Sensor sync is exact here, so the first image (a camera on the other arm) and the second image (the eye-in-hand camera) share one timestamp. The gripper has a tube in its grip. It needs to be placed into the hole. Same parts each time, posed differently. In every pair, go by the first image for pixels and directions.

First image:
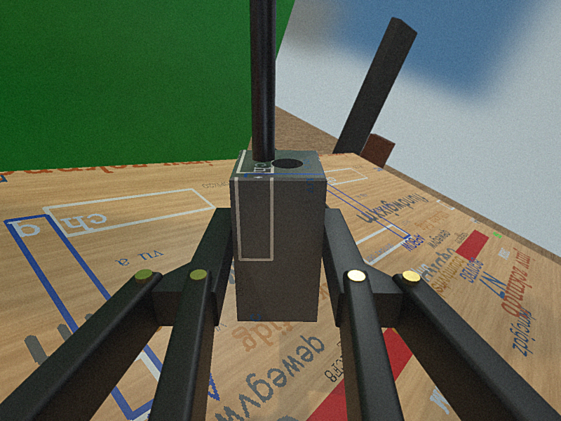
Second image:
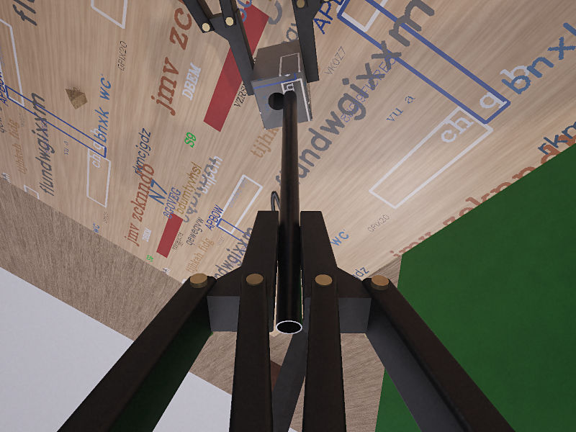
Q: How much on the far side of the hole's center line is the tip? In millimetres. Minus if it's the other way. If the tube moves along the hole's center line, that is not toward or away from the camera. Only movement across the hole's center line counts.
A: -2
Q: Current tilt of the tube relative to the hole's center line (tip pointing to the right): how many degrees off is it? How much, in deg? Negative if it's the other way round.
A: 0

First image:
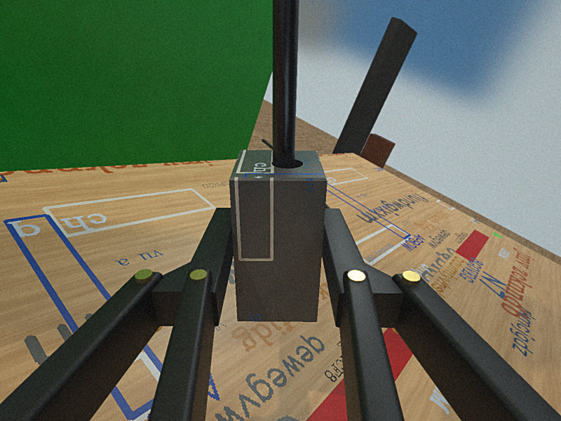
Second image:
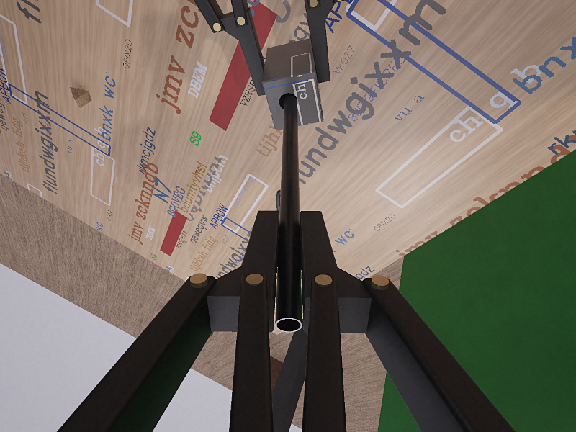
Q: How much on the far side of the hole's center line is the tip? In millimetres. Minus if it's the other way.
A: 0
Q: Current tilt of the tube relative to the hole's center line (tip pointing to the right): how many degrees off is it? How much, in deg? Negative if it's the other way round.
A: 0

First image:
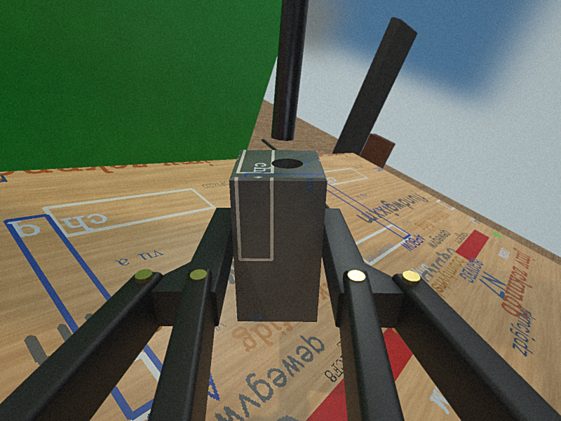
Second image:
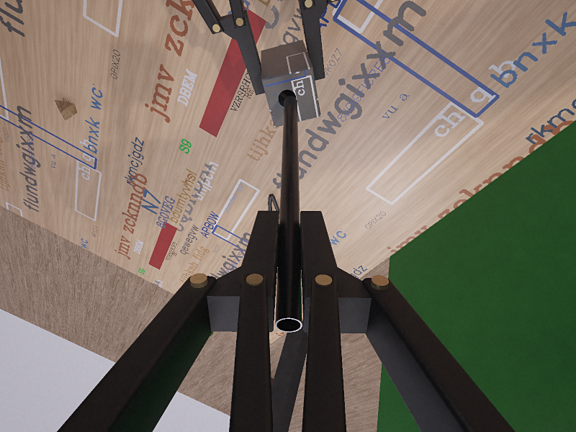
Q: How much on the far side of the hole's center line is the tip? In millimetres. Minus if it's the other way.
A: -1
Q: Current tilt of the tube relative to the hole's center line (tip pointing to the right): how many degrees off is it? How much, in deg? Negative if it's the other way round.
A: -5

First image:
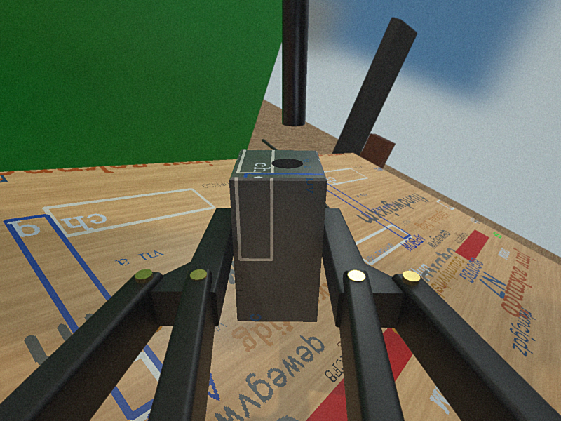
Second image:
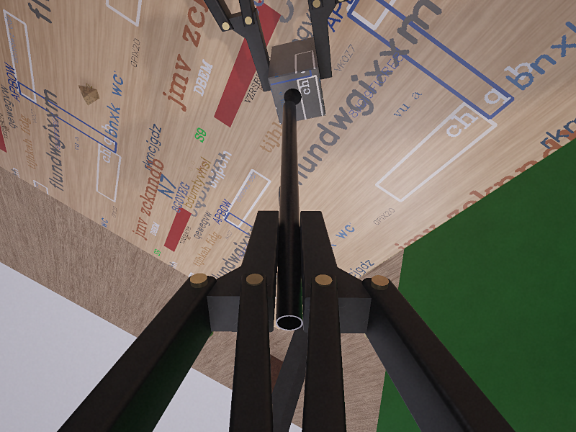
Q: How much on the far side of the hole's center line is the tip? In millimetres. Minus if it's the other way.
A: 0
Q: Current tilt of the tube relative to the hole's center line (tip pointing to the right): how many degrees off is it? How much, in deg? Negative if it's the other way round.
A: 1

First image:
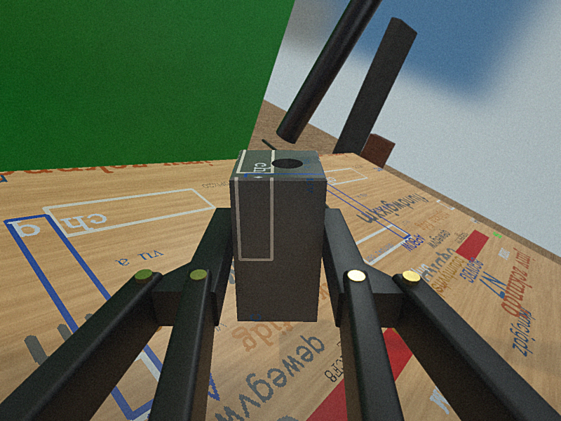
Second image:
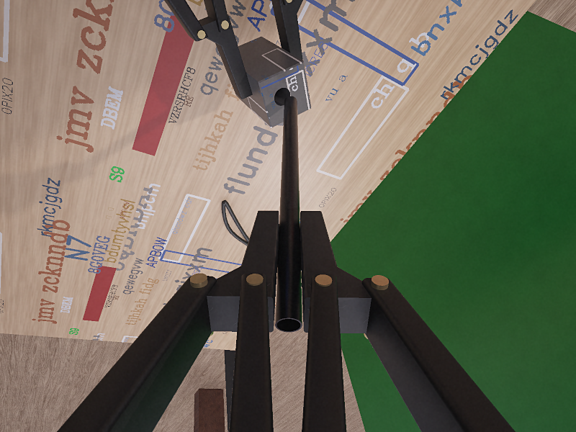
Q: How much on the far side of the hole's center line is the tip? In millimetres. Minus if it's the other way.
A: 0
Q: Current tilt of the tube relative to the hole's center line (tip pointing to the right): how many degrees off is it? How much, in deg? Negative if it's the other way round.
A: -29
